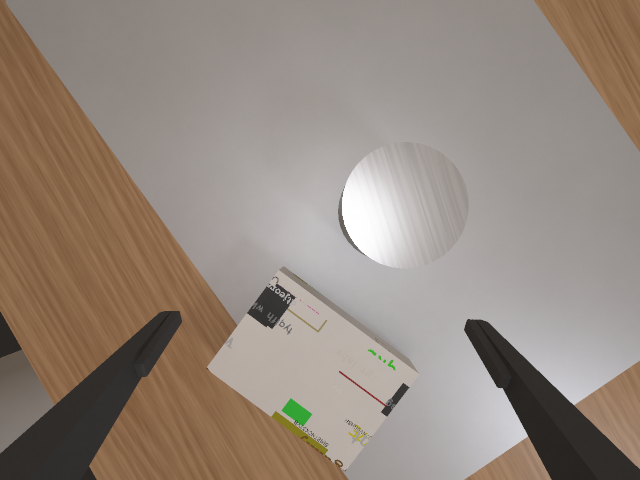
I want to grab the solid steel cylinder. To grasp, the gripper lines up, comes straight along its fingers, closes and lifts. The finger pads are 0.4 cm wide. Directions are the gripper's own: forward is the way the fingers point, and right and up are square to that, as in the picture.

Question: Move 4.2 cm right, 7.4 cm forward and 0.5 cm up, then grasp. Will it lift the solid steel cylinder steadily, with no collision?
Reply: Yes.

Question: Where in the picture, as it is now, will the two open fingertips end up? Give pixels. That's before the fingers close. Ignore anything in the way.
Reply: (328, 210) and (491, 214)

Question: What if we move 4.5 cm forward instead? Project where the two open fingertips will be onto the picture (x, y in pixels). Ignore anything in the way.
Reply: (229, 244) and (419, 249)

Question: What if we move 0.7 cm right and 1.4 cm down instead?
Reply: (214, 350) and (477, 358)

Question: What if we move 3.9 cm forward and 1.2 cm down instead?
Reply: (228, 275) and (419, 280)

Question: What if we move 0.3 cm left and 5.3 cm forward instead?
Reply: (227, 236) and (408, 240)

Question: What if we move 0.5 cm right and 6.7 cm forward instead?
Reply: (251, 224) and (416, 228)

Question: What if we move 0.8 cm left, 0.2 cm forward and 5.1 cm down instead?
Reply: (188, 417) and (407, 424)

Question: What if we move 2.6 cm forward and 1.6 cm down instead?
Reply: (219, 303) and (426, 308)
